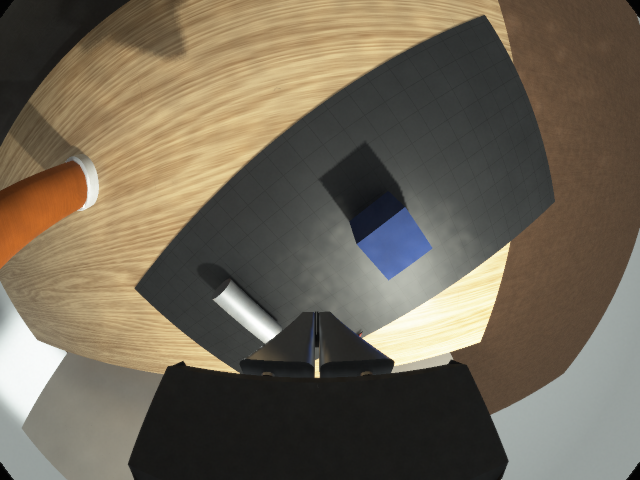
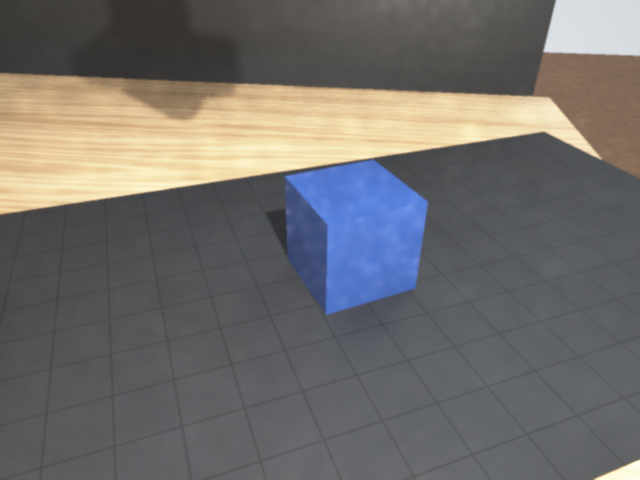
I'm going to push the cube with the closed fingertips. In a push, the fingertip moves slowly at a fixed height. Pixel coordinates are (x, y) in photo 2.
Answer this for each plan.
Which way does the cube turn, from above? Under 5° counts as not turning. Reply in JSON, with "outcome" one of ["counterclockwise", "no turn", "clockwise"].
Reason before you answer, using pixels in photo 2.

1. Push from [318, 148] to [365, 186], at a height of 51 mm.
Center of mass: [351, 233]
Looking along the push, its line passes 16 mm left of the center of mass.
Pushing on the left turns it clockwise.
Answer: {"outcome": "clockwise"}
